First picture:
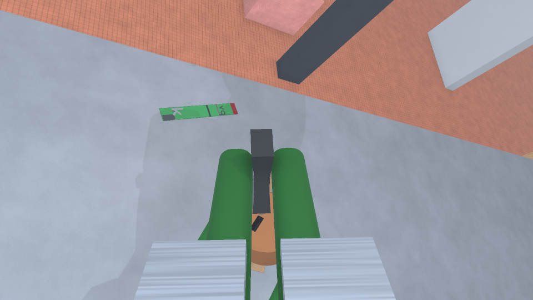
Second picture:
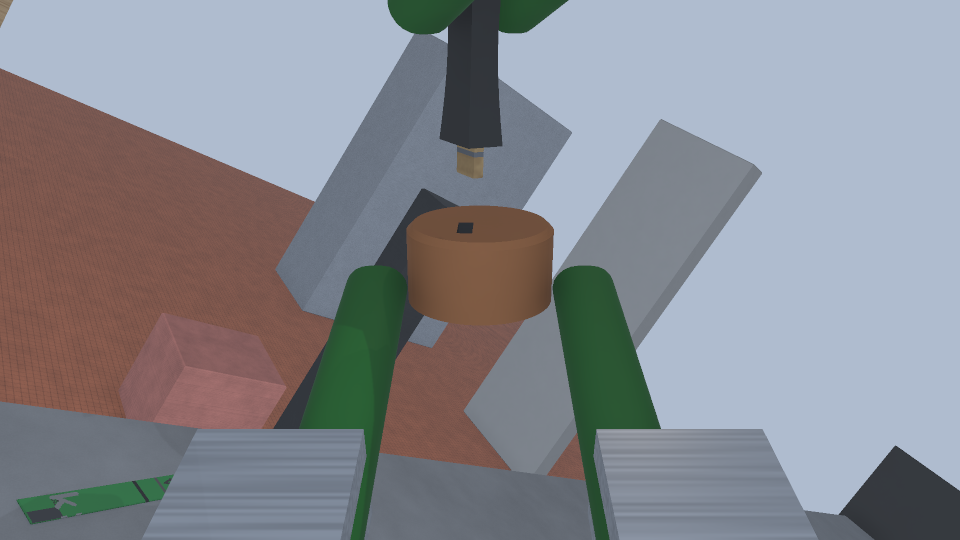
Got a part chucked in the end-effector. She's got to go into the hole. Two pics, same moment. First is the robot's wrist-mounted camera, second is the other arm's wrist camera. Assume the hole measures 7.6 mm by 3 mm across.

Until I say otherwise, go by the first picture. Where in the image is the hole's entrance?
[256, 223]
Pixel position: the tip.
[260, 208]
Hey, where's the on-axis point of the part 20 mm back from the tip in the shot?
[261, 182]
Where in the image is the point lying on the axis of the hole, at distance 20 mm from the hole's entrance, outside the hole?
[255, 200]
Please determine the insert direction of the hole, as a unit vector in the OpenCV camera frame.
[0.00, 0.61, 0.79]
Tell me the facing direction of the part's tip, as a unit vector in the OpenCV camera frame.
[-0.02, 0.60, 0.80]
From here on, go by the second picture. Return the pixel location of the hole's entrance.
[465, 227]
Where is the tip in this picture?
[469, 175]
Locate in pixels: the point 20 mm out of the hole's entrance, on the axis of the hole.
[465, 124]
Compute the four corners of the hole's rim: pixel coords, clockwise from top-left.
[458, 222], [473, 222], [472, 233], [456, 233]
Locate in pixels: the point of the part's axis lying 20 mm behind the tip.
[472, 68]
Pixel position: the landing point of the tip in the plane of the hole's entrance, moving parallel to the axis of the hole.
[469, 224]
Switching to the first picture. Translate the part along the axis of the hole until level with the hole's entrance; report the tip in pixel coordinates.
[261, 219]
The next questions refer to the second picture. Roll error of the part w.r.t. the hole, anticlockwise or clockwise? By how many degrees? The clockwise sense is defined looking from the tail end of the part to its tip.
32.2° anticlockwise
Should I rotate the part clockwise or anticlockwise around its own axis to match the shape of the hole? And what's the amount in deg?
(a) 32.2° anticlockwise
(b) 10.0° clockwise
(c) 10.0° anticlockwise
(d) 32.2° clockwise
d
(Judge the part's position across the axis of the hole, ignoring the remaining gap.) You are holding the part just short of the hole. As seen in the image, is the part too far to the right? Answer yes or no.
Yes
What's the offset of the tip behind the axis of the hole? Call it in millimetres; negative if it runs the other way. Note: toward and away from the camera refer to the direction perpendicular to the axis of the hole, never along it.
2.6
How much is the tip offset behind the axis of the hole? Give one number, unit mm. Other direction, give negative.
2.6
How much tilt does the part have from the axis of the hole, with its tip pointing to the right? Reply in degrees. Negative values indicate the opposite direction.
-1.3
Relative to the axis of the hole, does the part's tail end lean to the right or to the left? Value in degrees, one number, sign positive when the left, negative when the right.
-1.3
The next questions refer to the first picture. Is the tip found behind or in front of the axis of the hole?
Behind
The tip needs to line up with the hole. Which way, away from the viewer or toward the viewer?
Toward
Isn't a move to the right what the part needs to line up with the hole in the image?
No
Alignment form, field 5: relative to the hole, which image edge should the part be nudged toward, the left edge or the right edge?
Left edge
